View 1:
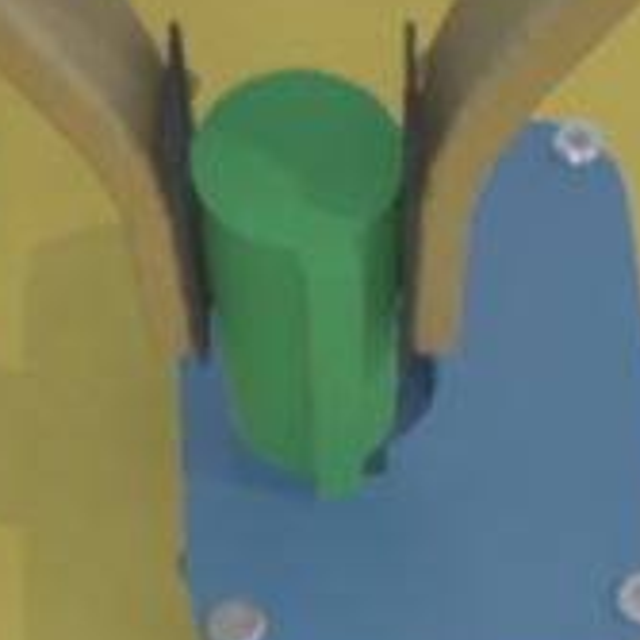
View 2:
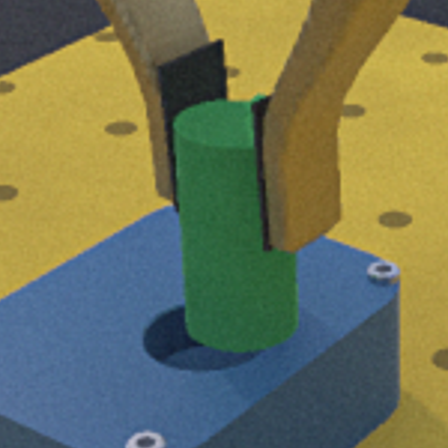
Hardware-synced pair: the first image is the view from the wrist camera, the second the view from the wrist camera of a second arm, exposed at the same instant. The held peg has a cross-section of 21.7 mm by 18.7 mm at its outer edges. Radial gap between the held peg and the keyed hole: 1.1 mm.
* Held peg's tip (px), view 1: (312, 400)
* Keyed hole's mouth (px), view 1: (344, 370)
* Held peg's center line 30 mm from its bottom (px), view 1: (300, 208)
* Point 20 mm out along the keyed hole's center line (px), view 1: (340, 242)
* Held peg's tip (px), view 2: (242, 322)
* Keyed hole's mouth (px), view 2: (206, 334)
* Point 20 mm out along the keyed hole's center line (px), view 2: (197, 231)
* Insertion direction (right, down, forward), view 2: [-0.05, 0.81, 0.58]
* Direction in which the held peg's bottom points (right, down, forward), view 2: [-0.07, 0.84, 0.54]
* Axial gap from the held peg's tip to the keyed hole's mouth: 1.3 mm
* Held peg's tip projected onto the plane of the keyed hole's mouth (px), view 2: (243, 329)
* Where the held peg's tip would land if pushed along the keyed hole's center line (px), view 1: (312, 407)

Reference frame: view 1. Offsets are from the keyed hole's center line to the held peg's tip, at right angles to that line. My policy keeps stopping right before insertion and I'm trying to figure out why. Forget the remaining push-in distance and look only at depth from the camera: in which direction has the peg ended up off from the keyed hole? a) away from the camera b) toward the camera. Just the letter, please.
b

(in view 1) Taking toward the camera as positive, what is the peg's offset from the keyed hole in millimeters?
4.8 mm

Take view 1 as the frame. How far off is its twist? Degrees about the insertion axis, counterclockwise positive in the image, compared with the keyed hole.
+11

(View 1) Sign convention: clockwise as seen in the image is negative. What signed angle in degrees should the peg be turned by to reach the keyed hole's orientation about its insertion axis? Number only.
-11

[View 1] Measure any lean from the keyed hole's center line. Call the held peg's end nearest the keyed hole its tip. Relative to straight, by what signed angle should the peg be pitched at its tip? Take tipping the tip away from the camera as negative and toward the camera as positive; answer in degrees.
+3°
